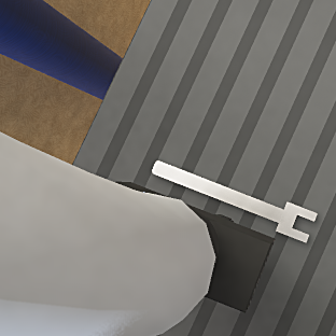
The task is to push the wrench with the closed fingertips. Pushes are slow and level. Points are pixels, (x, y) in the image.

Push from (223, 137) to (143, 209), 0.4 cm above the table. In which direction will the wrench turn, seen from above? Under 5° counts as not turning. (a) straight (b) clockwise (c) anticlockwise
c
